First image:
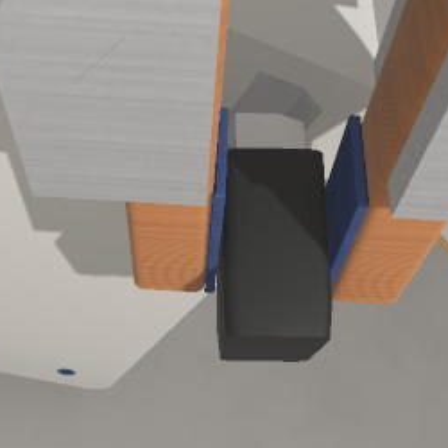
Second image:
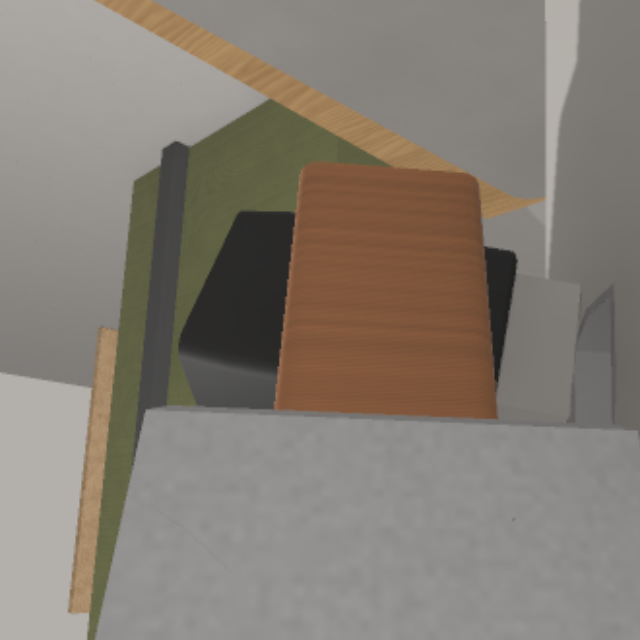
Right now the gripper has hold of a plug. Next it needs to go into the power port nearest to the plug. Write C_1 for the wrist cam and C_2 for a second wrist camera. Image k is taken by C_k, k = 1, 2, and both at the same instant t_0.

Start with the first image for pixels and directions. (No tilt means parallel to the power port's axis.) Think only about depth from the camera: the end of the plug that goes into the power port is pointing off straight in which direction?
Toward the camera

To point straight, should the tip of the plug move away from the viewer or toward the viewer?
away

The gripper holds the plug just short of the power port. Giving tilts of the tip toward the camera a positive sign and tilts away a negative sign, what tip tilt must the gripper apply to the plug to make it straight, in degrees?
-12°

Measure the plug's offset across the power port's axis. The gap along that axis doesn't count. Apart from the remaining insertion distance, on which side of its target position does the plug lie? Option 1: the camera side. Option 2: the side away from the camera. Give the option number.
2

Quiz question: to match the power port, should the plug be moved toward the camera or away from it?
Toward it

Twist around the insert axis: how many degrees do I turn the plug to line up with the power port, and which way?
23°, clockwise

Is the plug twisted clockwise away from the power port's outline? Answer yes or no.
No

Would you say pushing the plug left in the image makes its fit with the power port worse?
Yes
